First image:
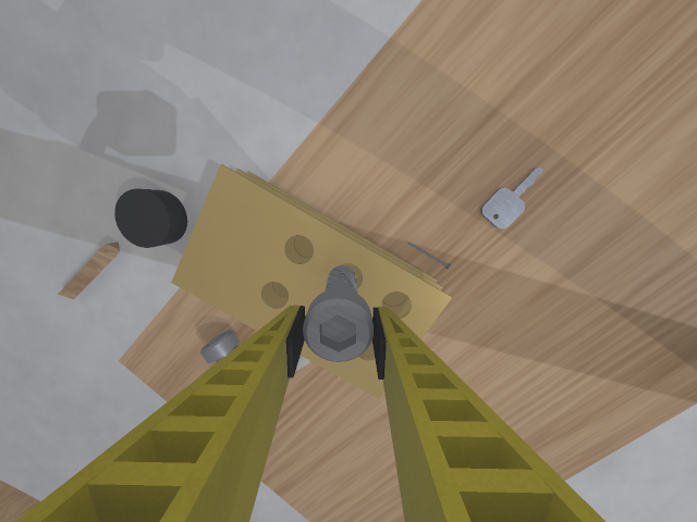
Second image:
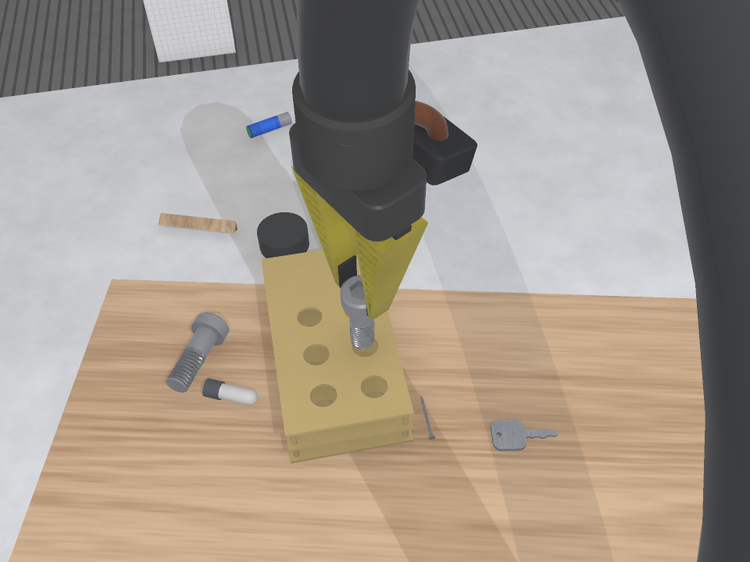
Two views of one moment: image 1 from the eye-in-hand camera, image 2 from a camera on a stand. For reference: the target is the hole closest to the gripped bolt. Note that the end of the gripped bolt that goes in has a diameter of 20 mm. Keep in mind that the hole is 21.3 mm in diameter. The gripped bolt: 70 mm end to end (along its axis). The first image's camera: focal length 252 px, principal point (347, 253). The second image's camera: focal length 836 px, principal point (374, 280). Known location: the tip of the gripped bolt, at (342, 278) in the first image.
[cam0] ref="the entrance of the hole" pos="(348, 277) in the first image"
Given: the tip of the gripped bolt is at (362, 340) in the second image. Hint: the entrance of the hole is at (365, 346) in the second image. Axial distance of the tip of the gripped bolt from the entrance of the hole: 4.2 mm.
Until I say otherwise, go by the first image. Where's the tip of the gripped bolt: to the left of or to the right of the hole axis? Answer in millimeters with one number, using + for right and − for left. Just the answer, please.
-3.7

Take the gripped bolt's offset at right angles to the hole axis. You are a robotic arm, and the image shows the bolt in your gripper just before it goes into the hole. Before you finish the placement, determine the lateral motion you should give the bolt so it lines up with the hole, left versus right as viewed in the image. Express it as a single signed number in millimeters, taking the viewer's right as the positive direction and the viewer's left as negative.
+3.7 mm

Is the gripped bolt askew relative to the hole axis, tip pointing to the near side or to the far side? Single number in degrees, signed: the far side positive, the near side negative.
-1

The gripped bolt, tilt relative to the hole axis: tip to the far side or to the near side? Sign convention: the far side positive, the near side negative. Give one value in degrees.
-1

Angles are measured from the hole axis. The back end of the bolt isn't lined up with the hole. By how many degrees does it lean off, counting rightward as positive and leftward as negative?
+5°

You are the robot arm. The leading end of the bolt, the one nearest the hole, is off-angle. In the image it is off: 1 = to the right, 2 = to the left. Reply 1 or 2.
2

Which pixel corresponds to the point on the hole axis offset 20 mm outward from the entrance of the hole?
(345, 286)

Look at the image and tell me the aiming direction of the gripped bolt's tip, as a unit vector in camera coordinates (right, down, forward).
[0.01, -0.24, 0.97]

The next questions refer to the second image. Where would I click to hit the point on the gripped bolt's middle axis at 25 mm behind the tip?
(362, 323)

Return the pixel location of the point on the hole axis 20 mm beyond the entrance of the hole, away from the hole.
(364, 331)

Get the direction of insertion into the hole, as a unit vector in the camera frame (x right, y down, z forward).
[0.03, 0.66, 0.75]

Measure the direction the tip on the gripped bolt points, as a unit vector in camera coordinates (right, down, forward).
[0.01, 0.59, 0.81]

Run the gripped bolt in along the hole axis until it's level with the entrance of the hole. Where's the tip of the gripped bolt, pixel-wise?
(362, 343)

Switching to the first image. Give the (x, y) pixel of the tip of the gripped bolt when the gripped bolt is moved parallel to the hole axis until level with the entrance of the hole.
(342, 276)
